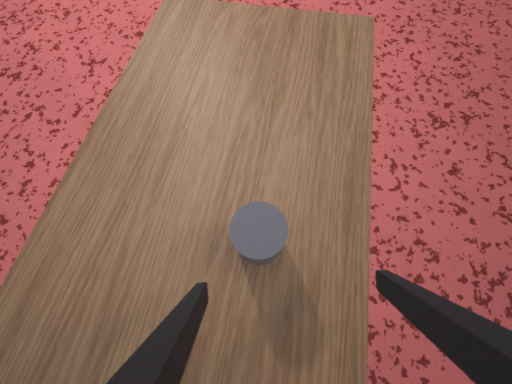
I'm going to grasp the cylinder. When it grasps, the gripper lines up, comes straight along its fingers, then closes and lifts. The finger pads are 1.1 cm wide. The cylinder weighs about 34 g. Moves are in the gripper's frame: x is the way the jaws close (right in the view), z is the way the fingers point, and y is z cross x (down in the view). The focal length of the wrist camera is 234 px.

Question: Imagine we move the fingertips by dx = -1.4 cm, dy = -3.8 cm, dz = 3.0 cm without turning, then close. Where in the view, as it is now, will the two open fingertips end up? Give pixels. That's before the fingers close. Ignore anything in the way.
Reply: (190, 214) and (327, 204)

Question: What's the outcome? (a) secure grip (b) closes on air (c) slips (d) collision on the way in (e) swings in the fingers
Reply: a

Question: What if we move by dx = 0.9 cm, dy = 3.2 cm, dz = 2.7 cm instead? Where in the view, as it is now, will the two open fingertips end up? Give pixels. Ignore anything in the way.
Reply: (234, 318) and (370, 309)

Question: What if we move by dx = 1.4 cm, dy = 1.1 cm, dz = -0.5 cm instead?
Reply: (234, 315) and (408, 303)

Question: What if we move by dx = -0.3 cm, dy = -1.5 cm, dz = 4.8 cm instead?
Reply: (214, 240) and (336, 232)

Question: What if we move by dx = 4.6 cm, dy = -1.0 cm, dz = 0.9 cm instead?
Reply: (291, 260) and (447, 249)

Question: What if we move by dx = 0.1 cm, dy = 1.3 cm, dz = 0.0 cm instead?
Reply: (211, 315) and (378, 303)
